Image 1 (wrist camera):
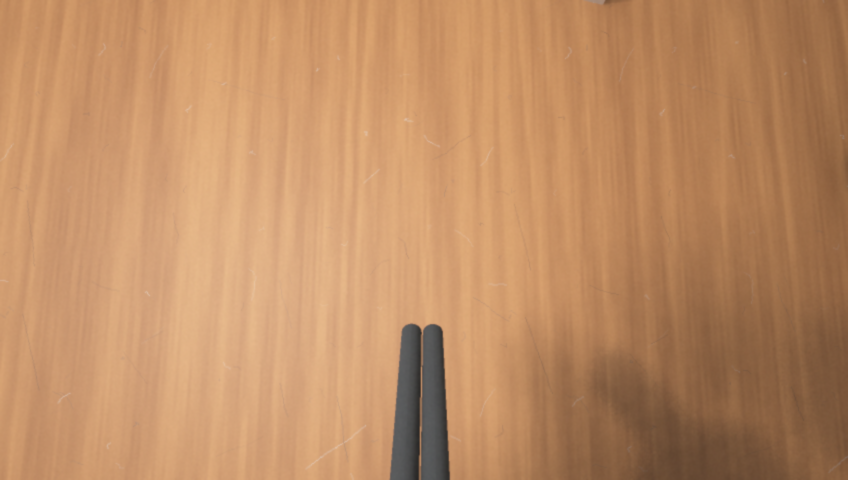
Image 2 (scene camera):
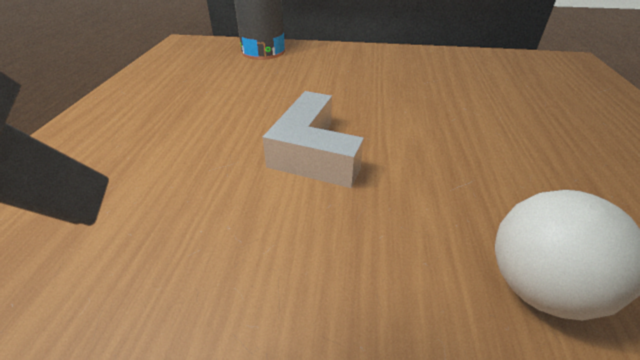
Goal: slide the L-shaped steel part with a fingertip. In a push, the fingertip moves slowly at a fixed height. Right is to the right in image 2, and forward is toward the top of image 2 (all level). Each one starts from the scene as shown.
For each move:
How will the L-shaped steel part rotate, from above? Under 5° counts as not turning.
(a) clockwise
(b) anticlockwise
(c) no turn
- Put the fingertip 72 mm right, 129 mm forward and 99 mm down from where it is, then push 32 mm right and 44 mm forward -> b
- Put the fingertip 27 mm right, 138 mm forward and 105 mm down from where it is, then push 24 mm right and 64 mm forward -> a
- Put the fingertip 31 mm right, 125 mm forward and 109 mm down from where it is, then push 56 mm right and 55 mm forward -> b
